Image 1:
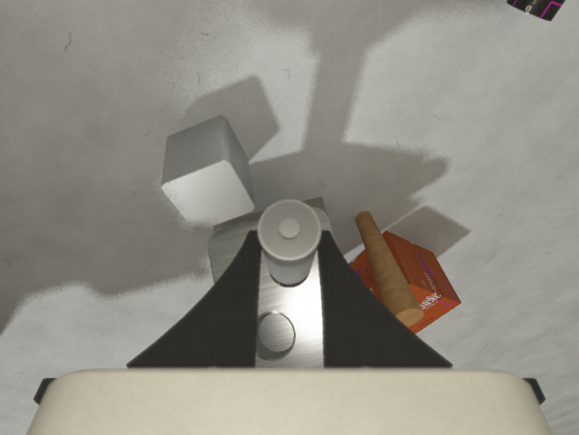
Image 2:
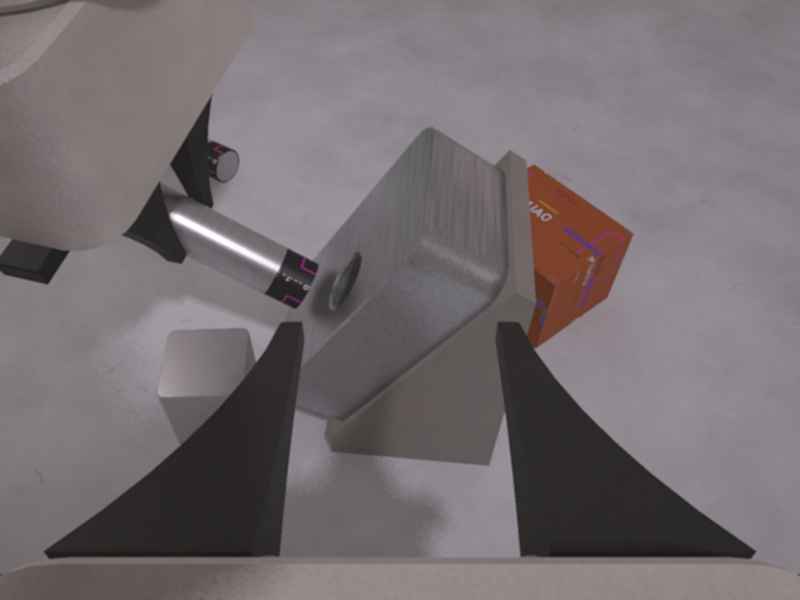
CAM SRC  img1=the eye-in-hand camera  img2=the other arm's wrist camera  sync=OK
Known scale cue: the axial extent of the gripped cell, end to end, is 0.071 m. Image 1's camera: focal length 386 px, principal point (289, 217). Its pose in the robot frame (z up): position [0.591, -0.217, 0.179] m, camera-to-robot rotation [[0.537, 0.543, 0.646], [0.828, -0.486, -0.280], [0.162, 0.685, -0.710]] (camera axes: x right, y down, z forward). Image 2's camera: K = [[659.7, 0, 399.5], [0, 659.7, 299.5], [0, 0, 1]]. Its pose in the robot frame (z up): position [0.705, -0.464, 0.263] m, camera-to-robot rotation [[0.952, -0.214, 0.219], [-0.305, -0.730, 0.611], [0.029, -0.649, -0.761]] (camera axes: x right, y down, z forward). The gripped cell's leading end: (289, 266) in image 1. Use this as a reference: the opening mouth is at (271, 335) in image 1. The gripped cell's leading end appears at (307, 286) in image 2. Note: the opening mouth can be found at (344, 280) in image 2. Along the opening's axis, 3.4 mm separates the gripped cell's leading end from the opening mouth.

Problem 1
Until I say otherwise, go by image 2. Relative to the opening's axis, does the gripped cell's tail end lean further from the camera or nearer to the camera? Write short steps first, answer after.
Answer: If it were straight, the gripped cell would be seen about 76° from end-on
It's seen about 81° from end-on
Its tail end leans 81 - 76 = 5° further from the camera, so its leading end points nearer to the camera
Answer: Further
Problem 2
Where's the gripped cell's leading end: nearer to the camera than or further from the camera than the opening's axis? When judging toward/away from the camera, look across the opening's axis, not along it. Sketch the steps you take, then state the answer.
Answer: Leading end at (307, 286), opening at (344, 280)
Gap along the axis ≈ 3.4 mm
Pushed straight in, it lands at (314, 290)
Its miss has a component of 23.5 px further from the camera
Scale that way ≈ 0.7 px/mm
Offset = 23.5 / 0.7 = 33.6 mm
Answer: Further
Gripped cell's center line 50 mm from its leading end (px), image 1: (289, 243)
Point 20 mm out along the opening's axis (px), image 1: (266, 338)
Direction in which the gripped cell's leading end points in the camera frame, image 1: [0.00, 0.30, 0.95]
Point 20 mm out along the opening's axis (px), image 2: (296, 256)
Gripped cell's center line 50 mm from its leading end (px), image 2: (192, 229)
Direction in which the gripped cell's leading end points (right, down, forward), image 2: [0.85, 0.44, 0.28]
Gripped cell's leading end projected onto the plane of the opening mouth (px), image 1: (289, 267)
